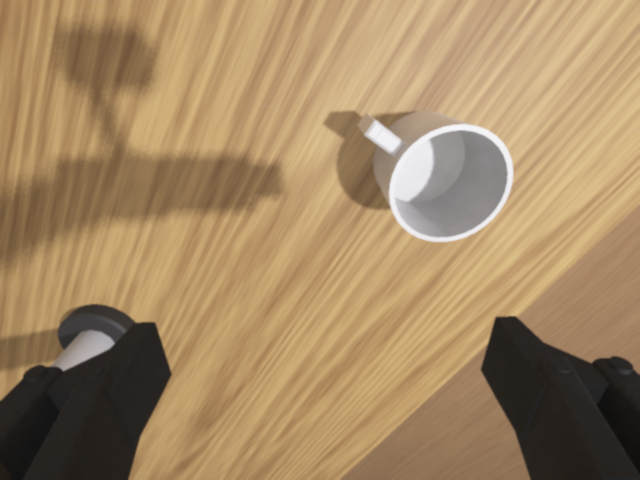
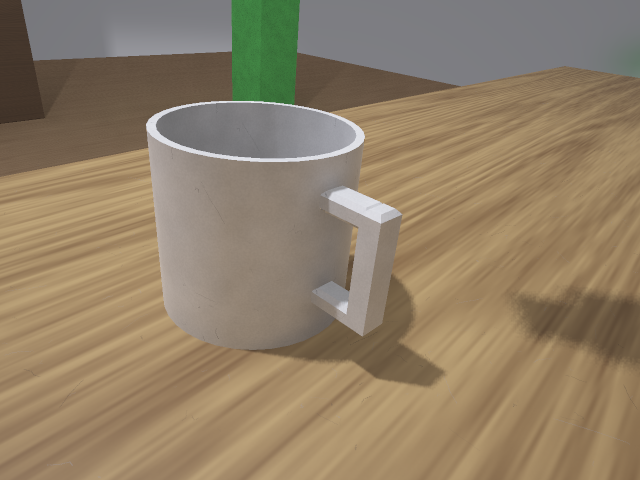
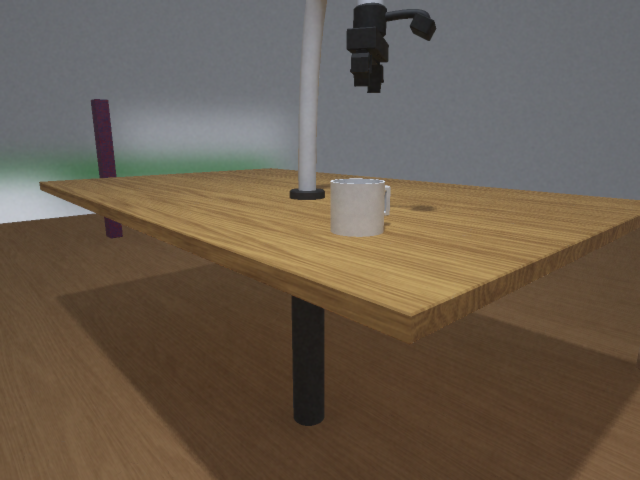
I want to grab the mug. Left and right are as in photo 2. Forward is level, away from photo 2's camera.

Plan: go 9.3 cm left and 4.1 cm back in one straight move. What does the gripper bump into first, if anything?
Nothing
